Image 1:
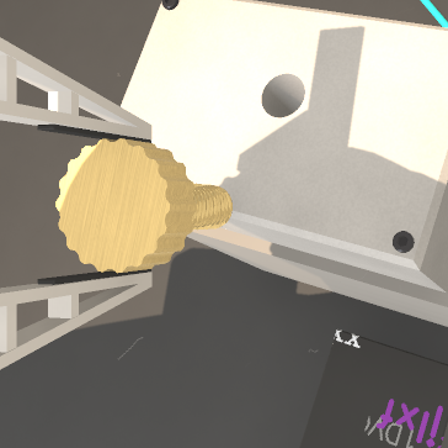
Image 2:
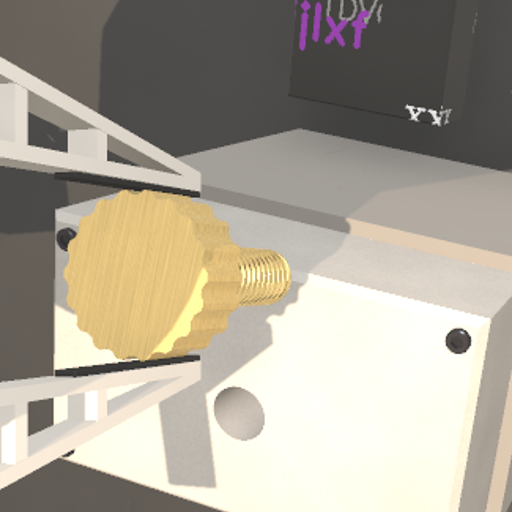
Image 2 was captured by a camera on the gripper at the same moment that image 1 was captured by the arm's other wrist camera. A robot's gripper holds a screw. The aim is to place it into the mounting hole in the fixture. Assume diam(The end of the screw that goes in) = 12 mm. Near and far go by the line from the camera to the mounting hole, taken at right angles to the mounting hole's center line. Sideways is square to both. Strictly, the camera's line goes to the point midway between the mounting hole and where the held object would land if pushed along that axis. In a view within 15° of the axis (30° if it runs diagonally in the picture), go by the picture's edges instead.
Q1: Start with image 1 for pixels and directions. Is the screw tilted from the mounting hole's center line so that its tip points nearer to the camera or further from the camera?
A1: further

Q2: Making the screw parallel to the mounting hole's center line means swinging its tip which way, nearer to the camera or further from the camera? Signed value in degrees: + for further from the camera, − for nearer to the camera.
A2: -9

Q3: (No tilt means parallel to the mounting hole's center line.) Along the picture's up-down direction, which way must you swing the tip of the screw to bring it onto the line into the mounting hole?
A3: Downward

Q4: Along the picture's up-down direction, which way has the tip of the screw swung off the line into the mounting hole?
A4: Upward

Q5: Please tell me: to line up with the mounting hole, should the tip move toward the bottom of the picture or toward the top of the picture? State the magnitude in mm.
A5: up, 35.9 mm
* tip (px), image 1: (214, 207)
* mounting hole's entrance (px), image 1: (283, 95)
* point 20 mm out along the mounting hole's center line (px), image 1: (251, 63)
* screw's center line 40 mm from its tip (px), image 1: (122, 205)
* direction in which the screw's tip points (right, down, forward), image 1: [0.32, 0.00, 0.95]
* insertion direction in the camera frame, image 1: [0.31, 0.26, 0.91]
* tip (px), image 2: (267, 277)
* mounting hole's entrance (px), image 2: (239, 413)
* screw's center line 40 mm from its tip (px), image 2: (148, 275)
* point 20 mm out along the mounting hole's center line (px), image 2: (190, 451)
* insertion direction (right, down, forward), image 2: [0.29, -0.26, 0.92]
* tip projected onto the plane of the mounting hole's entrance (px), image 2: (276, 272)
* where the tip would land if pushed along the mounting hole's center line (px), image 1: (221, 210)

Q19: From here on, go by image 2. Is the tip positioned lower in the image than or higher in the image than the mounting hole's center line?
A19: higher

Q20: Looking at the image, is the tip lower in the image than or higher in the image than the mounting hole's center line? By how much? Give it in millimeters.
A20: higher, 21.7 mm
